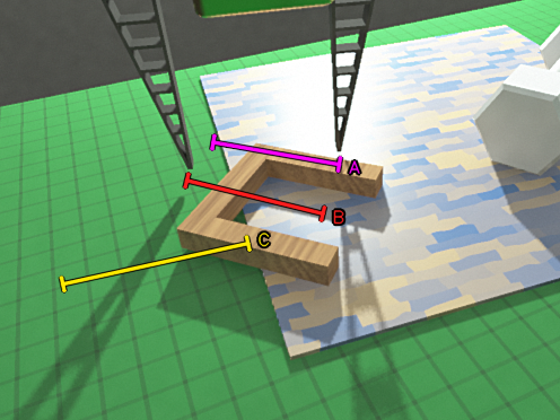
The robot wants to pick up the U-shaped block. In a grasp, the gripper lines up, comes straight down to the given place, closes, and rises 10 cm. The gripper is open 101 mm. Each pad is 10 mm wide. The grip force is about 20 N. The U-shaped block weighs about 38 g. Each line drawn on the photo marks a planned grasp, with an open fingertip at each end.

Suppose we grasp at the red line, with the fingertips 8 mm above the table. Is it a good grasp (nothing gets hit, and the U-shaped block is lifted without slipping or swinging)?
Yes
